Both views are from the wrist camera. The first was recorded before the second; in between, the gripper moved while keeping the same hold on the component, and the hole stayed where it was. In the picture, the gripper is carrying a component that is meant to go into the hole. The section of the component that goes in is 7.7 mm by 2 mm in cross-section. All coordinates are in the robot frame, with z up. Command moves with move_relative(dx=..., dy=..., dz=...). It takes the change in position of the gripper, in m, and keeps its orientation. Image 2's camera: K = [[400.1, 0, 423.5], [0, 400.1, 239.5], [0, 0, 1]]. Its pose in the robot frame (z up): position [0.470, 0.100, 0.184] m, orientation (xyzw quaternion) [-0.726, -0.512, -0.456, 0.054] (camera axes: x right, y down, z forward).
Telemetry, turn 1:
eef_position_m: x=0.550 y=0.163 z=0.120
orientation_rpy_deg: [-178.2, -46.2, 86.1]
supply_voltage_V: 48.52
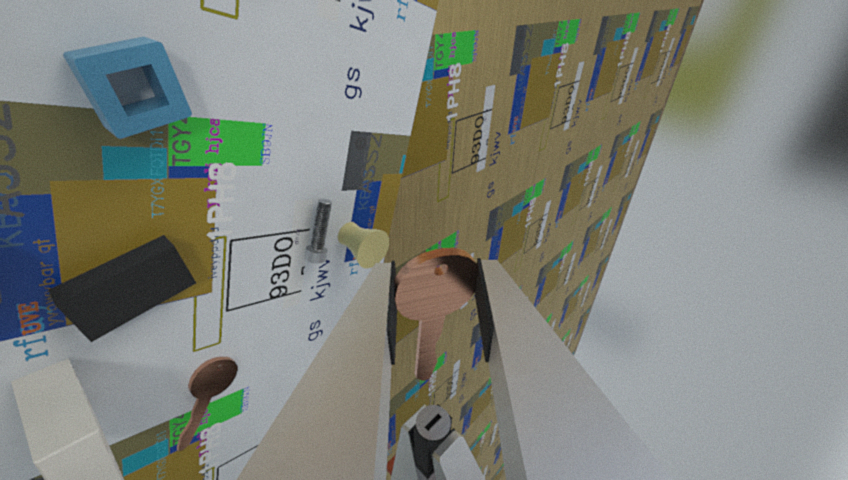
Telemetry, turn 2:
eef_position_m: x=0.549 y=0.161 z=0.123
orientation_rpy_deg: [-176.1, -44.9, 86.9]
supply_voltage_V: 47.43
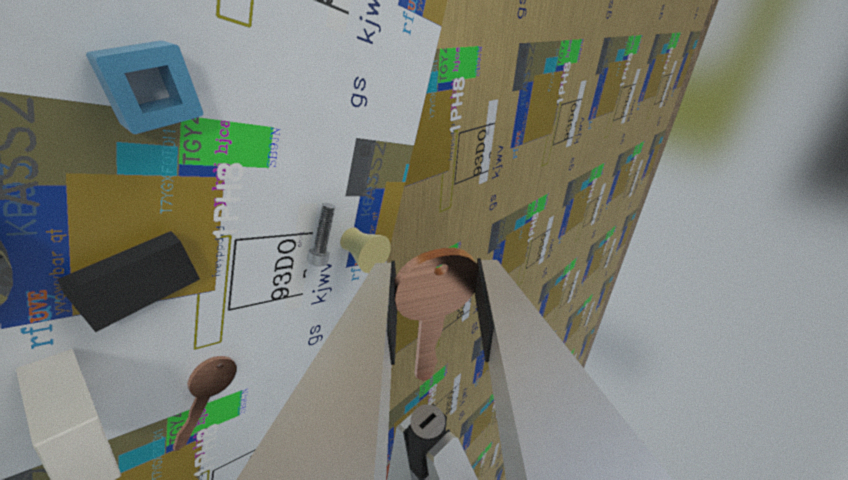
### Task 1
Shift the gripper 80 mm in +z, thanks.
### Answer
move_relative(dx=0.000, dy=0.000, dz=0.080)

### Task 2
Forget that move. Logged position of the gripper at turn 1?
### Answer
x=0.550 y=0.163 z=0.120
